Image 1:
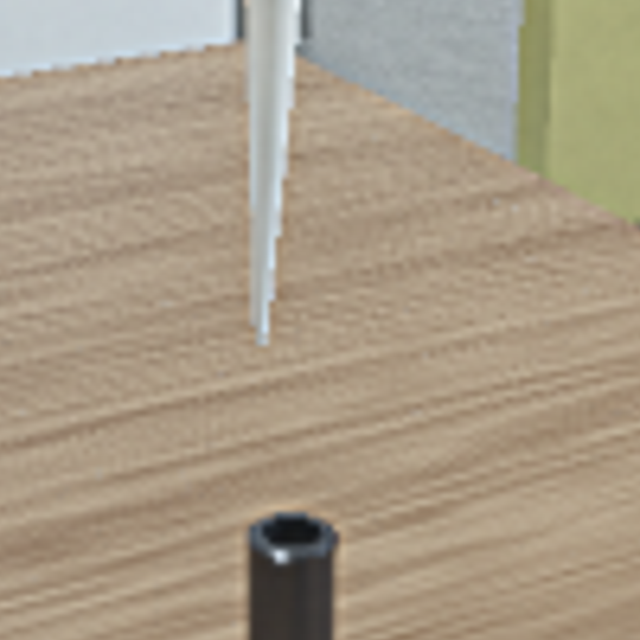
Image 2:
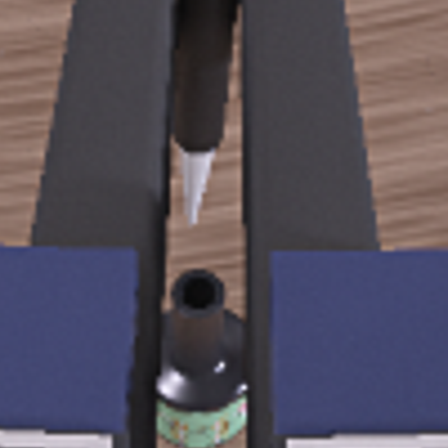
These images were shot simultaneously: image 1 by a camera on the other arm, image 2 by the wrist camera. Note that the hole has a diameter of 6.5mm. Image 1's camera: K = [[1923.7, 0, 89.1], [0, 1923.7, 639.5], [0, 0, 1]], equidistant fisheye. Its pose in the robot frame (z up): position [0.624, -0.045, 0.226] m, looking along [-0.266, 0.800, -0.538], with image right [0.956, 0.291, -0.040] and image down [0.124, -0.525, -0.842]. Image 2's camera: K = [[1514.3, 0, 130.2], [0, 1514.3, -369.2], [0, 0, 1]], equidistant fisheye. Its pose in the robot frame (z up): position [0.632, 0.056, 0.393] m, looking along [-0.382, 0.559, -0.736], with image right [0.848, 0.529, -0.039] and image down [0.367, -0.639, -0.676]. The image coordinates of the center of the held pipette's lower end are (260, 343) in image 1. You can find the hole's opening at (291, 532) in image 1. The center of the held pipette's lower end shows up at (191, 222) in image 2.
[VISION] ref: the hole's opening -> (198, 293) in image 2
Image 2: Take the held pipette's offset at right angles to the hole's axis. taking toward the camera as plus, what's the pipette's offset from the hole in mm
-7 mm
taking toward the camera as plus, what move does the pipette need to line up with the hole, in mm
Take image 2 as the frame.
+7 mm
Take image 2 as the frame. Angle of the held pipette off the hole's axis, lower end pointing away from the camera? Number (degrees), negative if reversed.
1
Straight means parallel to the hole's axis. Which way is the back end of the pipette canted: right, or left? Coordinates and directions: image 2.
It's canted right.
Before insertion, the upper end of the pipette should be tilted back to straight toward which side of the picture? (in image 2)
Left
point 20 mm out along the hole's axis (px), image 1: (293, 358)
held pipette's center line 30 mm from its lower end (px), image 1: (270, 64)
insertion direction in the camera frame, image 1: [0.04, 0.84, 0.54]
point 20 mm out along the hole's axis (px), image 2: (198, 258)
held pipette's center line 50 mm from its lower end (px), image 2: (200, 109)
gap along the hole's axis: 19 mm
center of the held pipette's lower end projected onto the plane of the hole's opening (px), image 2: (191, 257)
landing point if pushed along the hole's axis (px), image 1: (260, 503)
